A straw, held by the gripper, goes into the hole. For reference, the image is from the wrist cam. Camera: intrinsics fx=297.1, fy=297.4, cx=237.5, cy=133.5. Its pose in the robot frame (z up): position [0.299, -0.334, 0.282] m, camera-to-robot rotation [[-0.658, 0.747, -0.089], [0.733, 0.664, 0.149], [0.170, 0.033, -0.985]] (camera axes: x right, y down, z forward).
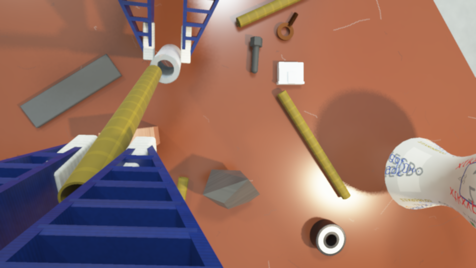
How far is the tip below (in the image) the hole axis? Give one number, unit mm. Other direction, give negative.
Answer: +2.0
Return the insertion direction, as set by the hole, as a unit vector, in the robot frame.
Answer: [-0.26, -0.22, -0.94]
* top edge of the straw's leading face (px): (152, 64)
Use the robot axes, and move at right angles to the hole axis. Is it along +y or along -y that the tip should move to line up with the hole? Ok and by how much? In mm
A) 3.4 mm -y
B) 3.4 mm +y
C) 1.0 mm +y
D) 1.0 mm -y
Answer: B
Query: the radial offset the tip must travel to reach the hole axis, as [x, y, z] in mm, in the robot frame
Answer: [-6.0, 3.4, 0.9]
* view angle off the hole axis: 11°
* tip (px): (153, 72)
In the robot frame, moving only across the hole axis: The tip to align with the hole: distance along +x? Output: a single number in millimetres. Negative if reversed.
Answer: -6.0
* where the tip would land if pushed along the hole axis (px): (153, 72)
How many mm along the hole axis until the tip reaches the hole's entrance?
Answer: Hard to tell when looking along the axis: probably 0 to 4 mm. A side view would settle it.
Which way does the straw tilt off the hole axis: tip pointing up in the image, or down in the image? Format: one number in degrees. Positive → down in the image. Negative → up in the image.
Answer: -3
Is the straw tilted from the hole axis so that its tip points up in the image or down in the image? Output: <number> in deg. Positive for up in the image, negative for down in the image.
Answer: +3
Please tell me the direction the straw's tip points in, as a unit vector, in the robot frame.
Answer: [-0.31, -0.23, -0.92]
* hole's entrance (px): (164, 69)
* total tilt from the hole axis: 3°
